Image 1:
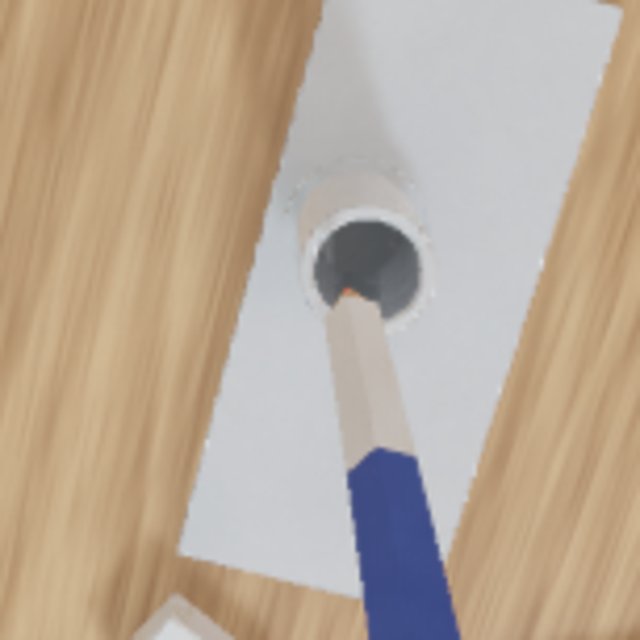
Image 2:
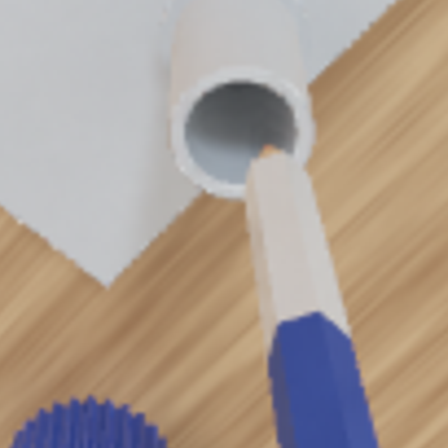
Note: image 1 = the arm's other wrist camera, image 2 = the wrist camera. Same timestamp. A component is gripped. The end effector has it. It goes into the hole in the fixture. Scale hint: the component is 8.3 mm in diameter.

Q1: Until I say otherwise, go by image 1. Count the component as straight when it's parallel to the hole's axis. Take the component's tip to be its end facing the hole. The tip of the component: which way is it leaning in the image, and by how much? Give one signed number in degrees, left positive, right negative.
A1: 1.5°
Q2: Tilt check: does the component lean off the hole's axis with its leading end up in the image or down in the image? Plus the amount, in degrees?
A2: up, 5.2°
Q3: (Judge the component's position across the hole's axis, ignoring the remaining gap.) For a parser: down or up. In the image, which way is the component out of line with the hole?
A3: down
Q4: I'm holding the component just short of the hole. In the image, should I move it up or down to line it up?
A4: up
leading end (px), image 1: (347, 291)
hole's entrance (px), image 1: (367, 272)
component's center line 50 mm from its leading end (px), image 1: (373, 420)
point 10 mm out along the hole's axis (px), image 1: (371, 285)
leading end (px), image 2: (268, 148)
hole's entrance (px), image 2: (241, 135)
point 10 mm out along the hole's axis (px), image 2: (243, 163)
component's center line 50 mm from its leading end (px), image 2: (296, 283)
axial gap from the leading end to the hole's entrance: 5 mm
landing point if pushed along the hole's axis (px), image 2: (267, 133)
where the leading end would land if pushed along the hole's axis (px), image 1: (346, 284)
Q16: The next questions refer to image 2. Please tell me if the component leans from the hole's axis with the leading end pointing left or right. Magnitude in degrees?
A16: left, 1.5°
